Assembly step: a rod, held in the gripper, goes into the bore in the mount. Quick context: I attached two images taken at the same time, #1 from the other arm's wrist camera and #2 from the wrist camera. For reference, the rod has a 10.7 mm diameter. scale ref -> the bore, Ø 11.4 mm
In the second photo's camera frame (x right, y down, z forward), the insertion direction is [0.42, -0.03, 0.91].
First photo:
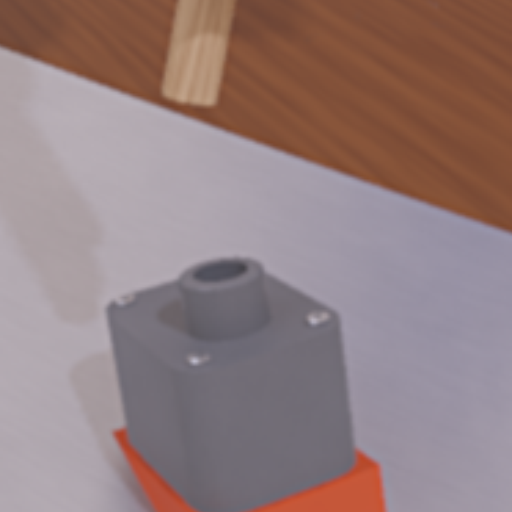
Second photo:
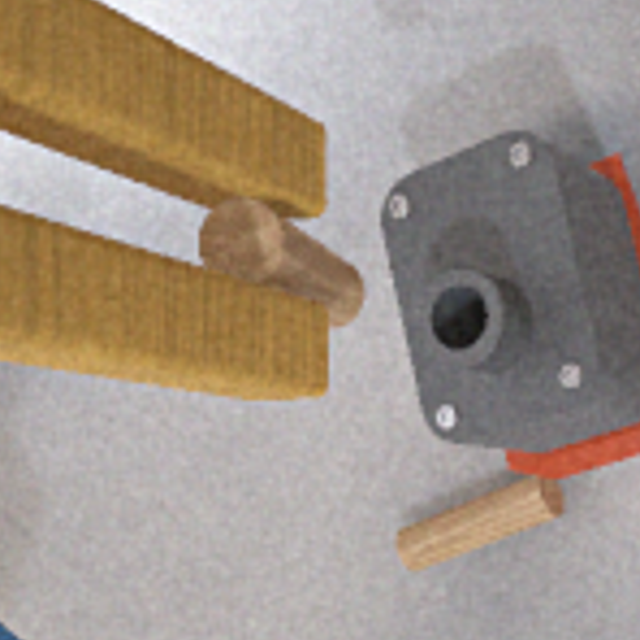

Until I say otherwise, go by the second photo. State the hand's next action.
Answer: Swing the rod's tail end 4° toward the bottom of the picture and 19° away from the viewer, pivoting on its tip. Move the rod 1.7 mm toward the top of the picture and 0.5 mm toward the viewer. Then slide it straight in.

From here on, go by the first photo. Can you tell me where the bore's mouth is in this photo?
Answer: (220, 271)

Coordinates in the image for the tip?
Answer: (188, 97)

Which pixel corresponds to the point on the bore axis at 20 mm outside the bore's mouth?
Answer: (205, 178)

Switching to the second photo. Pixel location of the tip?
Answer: (330, 293)

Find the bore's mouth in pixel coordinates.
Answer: (458, 317)

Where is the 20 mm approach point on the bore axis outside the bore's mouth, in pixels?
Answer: (397, 300)

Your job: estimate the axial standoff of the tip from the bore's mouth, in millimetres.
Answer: 37.1 mm

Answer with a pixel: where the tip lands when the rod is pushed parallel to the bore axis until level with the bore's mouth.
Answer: (454, 326)

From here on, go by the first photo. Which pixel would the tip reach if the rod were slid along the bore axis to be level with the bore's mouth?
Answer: (216, 275)

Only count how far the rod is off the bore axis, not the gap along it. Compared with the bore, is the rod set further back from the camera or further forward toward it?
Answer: Further forward
